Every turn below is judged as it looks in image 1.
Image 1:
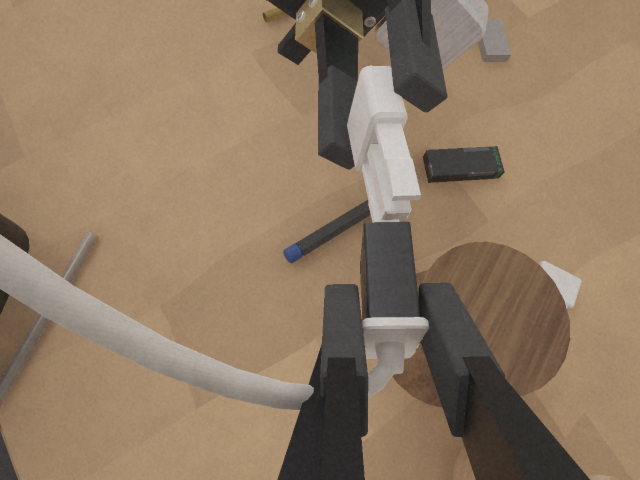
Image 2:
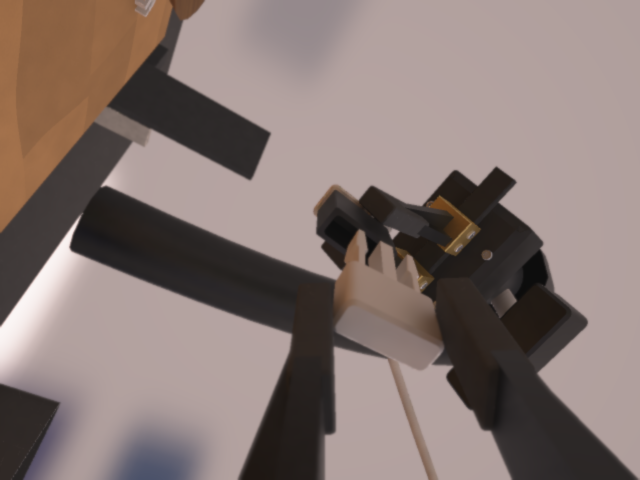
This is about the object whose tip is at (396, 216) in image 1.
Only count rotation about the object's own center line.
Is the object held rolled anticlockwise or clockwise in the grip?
Anticlockwise
